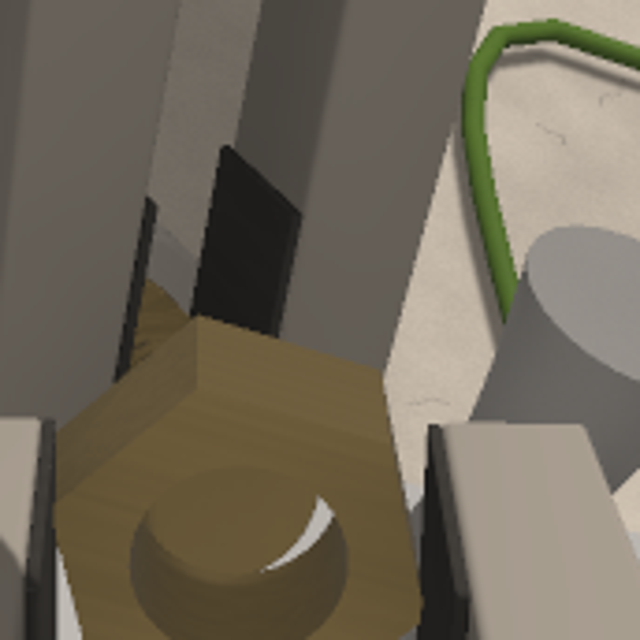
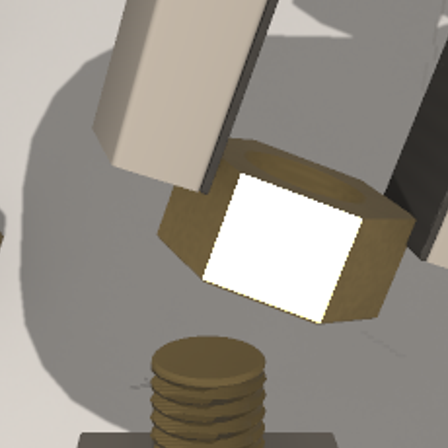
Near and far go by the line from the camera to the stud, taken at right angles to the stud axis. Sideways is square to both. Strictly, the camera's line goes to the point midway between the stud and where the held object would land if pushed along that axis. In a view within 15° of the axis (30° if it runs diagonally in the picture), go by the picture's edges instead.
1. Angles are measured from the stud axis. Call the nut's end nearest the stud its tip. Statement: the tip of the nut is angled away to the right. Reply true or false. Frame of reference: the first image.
true
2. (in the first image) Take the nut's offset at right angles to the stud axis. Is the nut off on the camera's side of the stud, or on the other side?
the camera's side
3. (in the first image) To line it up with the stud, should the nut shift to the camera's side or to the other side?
the other side
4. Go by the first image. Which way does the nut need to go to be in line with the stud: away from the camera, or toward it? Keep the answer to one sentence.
It needs to go away from the camera.
